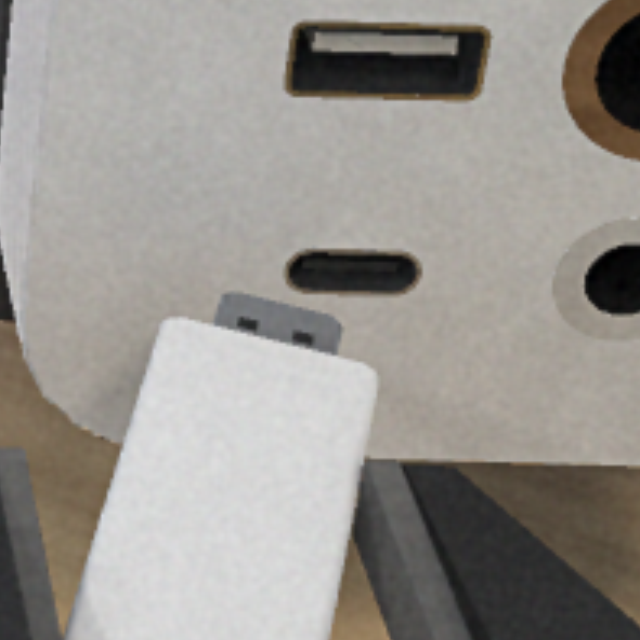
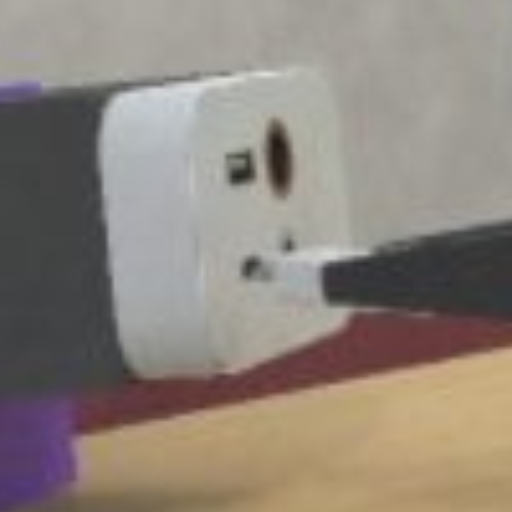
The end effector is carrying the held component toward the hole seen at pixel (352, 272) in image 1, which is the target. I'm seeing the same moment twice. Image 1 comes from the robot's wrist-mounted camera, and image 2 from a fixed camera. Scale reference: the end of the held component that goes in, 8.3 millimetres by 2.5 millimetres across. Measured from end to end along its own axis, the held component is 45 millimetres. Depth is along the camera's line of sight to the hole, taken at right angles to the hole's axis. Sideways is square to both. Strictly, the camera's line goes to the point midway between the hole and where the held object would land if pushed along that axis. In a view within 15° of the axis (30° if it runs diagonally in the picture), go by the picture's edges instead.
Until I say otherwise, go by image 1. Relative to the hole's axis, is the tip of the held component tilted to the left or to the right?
Right

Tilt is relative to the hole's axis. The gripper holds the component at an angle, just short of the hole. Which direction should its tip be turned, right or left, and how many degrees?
Left, 21 degrees

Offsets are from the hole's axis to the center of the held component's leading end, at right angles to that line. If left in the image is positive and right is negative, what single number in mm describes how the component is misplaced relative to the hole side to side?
+6 mm

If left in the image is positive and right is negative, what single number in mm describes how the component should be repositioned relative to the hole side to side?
-6 mm

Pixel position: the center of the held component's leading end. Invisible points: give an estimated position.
(280,314)

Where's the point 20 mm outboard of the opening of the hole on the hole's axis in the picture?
(430,454)

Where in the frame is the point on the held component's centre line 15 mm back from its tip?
(243,460)

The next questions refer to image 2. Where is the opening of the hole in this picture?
(251,267)

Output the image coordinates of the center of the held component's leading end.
(266,271)

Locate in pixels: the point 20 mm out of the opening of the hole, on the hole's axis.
(361,260)

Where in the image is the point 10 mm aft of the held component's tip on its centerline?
(312,275)

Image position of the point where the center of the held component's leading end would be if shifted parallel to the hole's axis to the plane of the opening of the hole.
(238,273)

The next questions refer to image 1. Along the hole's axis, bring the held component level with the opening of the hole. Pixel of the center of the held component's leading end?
(264,272)

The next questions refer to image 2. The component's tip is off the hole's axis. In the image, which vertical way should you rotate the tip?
Down
